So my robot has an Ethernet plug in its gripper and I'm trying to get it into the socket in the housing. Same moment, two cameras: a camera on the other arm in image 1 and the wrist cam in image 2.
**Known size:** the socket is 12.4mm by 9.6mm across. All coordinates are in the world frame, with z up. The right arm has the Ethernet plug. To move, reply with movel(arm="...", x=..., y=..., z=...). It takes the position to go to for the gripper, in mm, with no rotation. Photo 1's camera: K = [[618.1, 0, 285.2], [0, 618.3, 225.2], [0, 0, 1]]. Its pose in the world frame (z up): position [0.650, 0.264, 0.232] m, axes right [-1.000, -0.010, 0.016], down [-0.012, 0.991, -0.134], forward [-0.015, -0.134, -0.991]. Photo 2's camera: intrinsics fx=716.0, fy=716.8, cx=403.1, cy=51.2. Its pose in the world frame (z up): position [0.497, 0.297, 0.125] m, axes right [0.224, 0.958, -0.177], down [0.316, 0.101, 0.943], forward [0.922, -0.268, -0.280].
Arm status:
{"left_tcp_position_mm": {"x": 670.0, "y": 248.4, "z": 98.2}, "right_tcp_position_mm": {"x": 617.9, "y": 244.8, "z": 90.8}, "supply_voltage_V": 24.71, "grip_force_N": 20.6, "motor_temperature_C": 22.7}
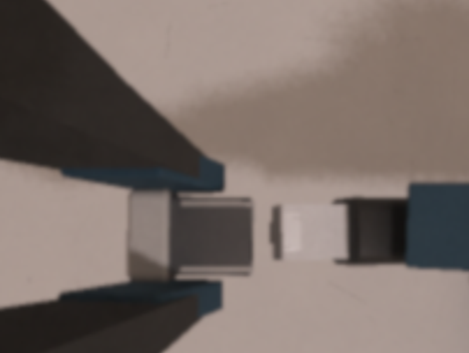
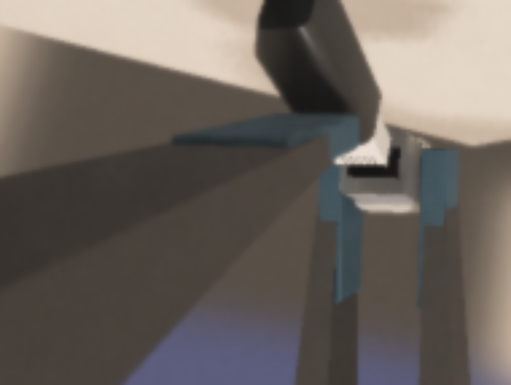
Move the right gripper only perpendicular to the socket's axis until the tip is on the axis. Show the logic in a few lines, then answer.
Now at {"x": 617.9, "y": 244.8, "z": 90.8}
Move by {"x": 0.0, "y": 1.1, "z": 1.1}
x: 617.9 + 0.0 = 617.9
y: 244.8 + 1.1 = 245.9
z: 90.8 + 1.1 = 91.9
Answer: movel(arm="right", x=617.9, y=245.9, z=91.9)
